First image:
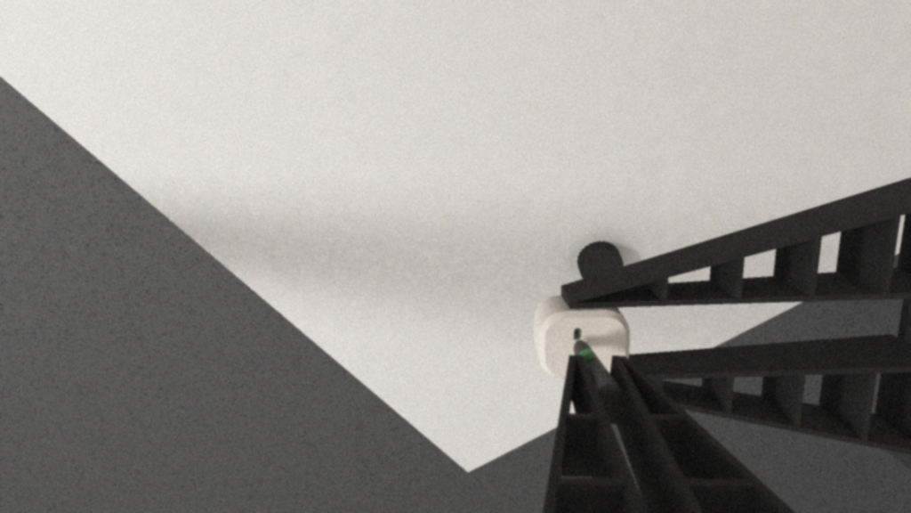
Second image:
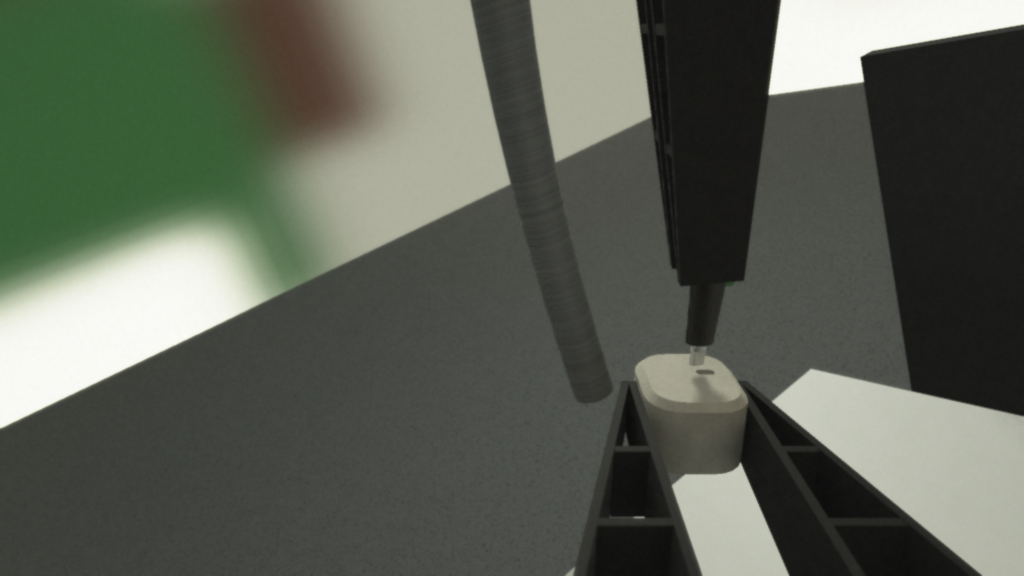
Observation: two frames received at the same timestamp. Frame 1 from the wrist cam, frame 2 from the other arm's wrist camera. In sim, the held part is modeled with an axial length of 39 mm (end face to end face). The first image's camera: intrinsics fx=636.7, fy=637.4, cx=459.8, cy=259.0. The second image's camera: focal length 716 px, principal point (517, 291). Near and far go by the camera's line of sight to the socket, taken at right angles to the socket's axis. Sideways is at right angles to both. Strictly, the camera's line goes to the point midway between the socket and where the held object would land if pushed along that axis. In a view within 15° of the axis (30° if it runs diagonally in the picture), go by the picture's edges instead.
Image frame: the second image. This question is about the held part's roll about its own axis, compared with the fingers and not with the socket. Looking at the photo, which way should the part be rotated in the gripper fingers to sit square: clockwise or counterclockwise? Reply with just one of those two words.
clockwise
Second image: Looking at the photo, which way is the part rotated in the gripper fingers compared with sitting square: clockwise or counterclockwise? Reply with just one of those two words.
counterclockwise
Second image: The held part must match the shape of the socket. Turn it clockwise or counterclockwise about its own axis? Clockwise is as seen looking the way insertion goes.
clockwise
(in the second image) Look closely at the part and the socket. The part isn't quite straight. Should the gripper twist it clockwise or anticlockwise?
clockwise
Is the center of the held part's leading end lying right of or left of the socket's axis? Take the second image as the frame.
left
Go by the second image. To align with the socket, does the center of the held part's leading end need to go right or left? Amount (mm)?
2.1 mm right
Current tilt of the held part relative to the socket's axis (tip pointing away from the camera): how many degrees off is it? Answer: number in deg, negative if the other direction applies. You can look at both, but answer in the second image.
+1
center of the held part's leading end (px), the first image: (578, 344)
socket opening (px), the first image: (577, 334)
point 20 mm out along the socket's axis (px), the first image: (590, 363)
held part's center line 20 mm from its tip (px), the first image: (593, 371)
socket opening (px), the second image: (705, 372)
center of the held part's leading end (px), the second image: (696, 363)
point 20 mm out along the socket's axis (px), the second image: (713, 286)
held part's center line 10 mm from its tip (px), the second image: (702, 322)
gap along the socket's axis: 2.0 mm
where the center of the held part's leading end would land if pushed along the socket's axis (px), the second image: (695, 372)
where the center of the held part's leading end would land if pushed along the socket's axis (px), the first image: (577, 341)
